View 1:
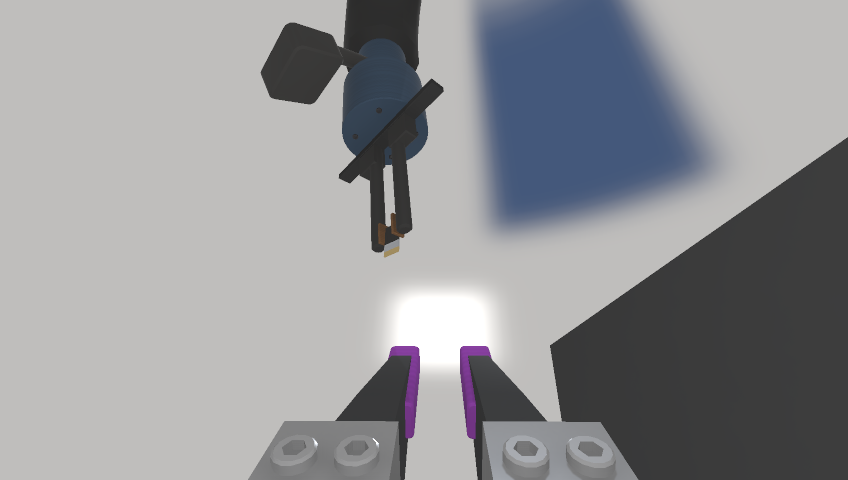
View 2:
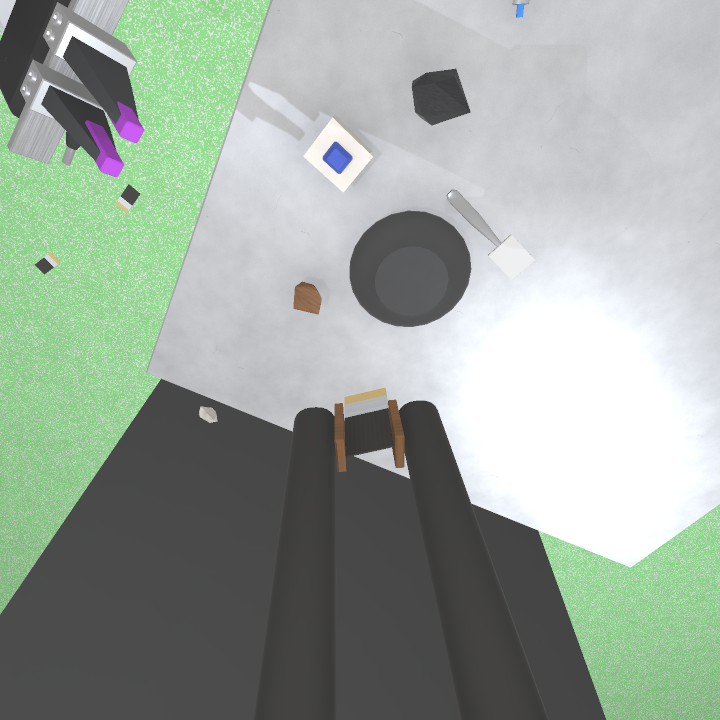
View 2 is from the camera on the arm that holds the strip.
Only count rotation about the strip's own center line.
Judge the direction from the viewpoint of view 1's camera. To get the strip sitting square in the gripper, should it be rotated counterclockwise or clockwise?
counterclockwise

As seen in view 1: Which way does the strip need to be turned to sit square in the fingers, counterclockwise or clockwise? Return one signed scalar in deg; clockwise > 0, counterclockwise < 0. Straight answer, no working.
-12.6

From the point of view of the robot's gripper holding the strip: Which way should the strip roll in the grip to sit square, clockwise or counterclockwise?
clockwise

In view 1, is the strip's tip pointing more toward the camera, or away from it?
toward
